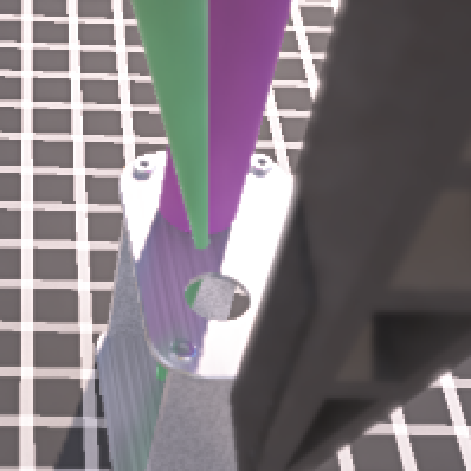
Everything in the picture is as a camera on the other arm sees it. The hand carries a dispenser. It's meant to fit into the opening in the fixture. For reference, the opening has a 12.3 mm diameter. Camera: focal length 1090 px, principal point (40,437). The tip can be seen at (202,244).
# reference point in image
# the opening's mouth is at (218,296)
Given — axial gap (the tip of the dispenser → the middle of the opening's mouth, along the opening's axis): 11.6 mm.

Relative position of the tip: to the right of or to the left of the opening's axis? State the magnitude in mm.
left, 4.9 mm
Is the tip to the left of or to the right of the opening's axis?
left
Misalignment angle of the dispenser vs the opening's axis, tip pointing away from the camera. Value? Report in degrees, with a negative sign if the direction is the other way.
0
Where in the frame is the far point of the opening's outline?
(223,273)
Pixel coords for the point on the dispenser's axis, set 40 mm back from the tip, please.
(175,37)
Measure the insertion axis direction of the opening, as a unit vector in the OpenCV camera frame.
[-0.05, 0.59, 0.81]
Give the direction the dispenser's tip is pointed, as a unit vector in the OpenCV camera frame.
[0.21, 0.63, 0.75]
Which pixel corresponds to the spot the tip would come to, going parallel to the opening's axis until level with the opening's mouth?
(191,290)
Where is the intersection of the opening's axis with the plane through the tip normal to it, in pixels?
(230,250)
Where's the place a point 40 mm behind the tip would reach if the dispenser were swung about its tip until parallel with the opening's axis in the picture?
(248,42)
